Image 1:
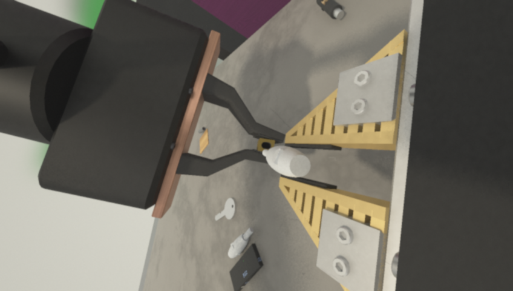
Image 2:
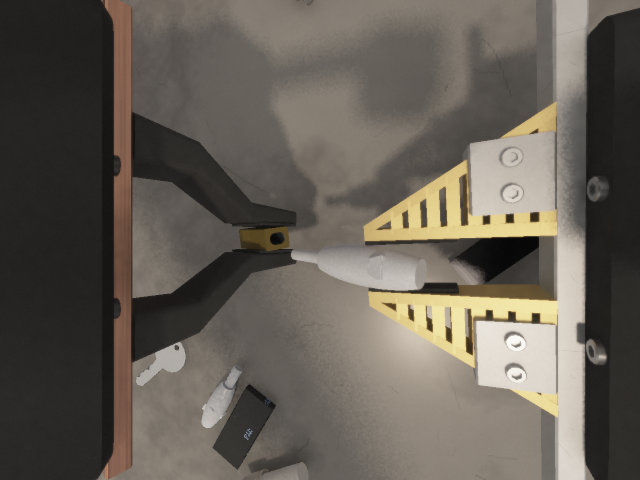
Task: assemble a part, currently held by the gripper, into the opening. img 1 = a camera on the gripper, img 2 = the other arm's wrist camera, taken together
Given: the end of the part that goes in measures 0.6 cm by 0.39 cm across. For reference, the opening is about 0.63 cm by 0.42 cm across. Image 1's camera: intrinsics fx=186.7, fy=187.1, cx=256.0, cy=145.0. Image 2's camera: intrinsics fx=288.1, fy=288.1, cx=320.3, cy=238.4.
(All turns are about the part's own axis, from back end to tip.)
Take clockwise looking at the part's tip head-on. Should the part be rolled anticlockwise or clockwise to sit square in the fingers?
Clockwise
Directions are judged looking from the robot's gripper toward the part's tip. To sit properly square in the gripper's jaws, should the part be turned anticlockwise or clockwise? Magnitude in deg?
Anticlockwise, 16°
